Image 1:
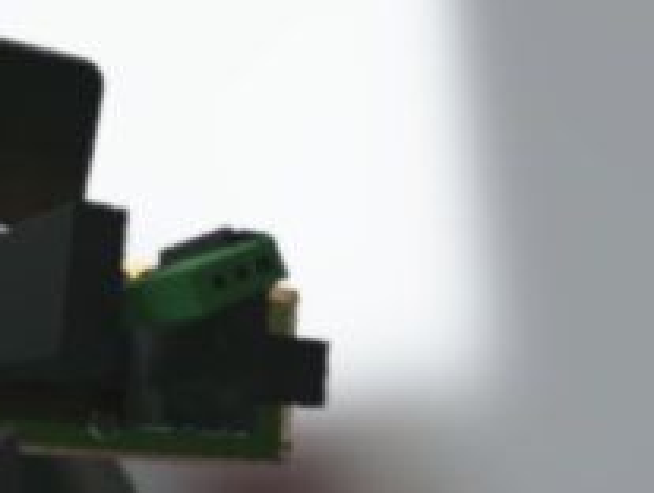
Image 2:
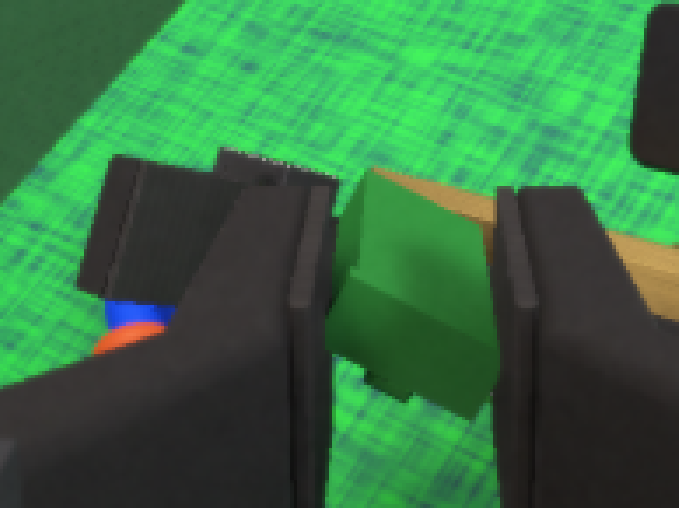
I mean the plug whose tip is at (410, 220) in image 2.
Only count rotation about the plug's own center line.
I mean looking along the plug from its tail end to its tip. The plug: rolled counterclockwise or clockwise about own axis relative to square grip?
clockwise
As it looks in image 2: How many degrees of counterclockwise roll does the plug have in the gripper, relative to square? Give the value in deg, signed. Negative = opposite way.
-28
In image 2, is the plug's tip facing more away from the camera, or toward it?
away
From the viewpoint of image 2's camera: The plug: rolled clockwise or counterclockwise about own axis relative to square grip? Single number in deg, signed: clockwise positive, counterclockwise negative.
28
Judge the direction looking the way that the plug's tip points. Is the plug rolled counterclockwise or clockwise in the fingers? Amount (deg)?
28 deg clockwise
